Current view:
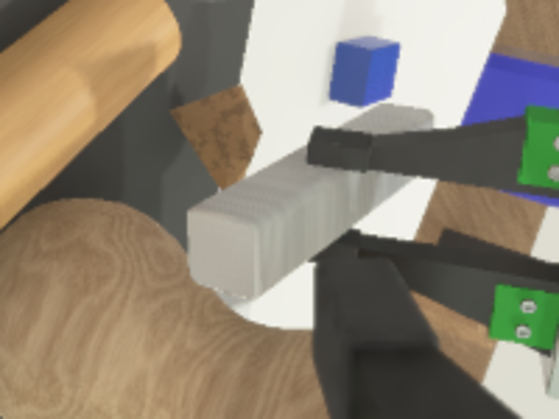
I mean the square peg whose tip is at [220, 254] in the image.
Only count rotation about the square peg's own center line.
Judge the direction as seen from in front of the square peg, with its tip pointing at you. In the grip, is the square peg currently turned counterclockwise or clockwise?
counterclockwise
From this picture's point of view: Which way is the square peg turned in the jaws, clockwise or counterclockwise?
counterclockwise
